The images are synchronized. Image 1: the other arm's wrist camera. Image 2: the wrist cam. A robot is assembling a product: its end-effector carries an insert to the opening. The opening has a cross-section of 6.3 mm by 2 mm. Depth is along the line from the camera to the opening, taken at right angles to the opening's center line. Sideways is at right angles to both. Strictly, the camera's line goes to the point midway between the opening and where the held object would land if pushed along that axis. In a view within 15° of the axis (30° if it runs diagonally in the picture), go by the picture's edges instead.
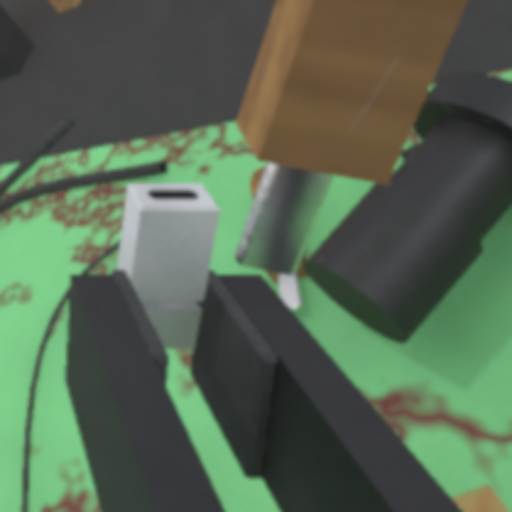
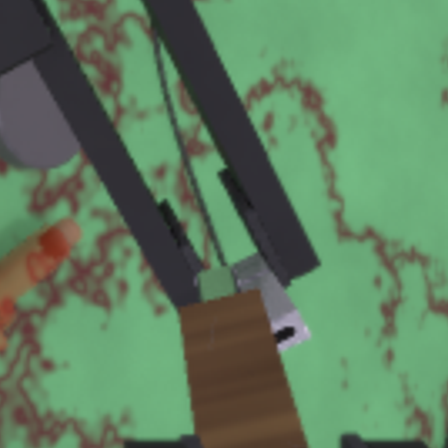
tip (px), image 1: (263, 265)
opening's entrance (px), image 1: (173, 194)
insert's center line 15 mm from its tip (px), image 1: (312, 138)
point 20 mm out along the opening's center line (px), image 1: (195, 47)
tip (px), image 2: (214, 273)
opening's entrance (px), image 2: (276, 338)
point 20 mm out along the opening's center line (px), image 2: (319, 411)
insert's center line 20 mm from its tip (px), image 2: (231, 347)
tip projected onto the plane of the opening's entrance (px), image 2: (211, 267)
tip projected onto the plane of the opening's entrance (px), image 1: (259, 283)
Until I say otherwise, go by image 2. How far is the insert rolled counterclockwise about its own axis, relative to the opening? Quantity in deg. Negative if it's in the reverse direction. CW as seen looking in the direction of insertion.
-9
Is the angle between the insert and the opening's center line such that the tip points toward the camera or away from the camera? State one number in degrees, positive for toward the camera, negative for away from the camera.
0
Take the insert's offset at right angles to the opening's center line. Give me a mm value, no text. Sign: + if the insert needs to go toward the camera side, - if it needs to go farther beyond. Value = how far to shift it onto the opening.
-15.7
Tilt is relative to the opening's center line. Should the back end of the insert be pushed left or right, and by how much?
Right, 7°
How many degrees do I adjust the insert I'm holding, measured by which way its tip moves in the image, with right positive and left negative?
-7°
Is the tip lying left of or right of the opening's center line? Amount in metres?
left, 0.0034 m
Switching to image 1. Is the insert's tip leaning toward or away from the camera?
It's leaning toward the camera.
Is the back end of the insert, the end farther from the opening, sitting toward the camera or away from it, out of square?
Away from it
